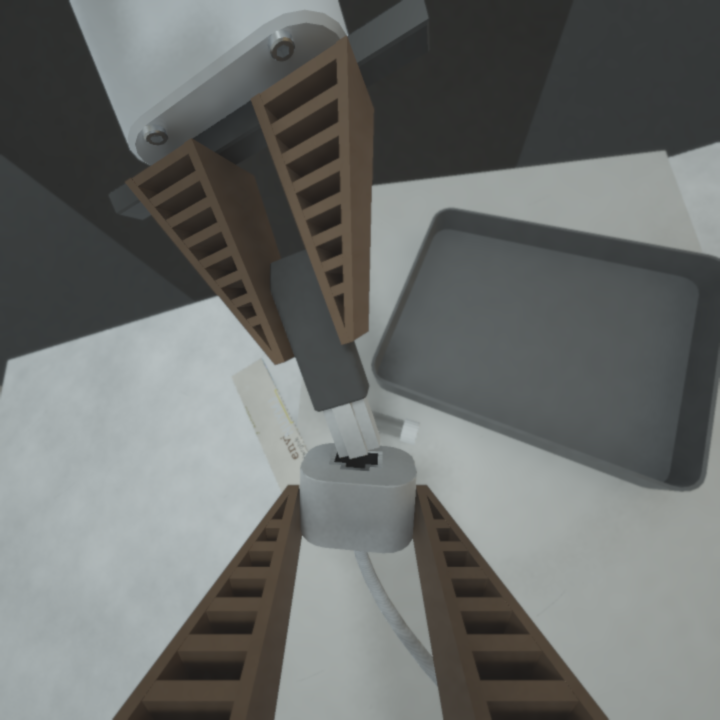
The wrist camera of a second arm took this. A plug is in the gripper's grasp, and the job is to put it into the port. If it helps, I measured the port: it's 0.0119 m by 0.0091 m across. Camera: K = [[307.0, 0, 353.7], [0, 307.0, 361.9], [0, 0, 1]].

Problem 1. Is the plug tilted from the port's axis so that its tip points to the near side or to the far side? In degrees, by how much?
1° to the near side
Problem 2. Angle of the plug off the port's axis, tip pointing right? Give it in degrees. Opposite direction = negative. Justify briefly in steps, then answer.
Tip at (360, 447)
50 mm back along its center line: (300, 276)
If it were straight, that would be at (366, 265)
The difference has a component of 66.0 px left
At about 3.85 px/mm, that's 66.0 / 3.85 = 17.1 mm
Its rear end leans asin(17.1 / 50) = 20° that way, so its tip points right
Answer: 20
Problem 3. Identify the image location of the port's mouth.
(356, 457)
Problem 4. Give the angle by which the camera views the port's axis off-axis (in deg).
63
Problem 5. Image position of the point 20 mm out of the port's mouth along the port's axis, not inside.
(358, 388)
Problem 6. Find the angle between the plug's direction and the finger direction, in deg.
0
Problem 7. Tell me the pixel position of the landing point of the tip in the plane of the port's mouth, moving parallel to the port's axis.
(360, 454)
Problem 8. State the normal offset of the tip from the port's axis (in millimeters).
2.2
